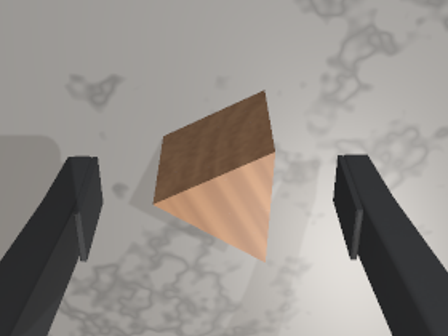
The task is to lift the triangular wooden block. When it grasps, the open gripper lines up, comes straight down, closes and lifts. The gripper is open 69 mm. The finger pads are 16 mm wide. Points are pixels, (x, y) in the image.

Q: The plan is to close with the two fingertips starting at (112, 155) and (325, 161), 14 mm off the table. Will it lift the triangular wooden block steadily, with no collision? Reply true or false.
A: true
